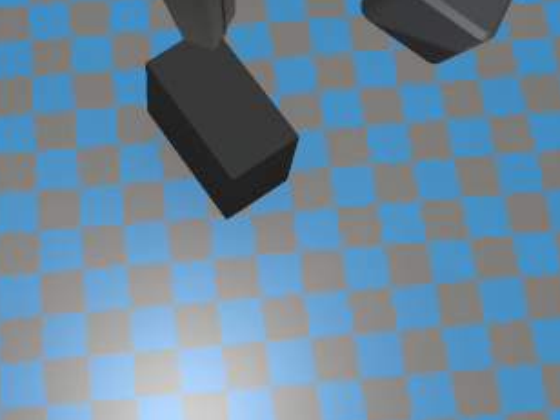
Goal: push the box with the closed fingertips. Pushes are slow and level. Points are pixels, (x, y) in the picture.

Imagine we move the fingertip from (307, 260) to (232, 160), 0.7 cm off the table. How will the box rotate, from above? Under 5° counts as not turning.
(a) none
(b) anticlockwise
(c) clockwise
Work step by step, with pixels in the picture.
In the picture, it goes mostly up.
The center of mass is at (218, 123). Projected to the push's height, it's at (216, 139).
The push's line passes through the center of mass.
Pushing up, through the center of mass, slides it with almost no turn.
Answer: a
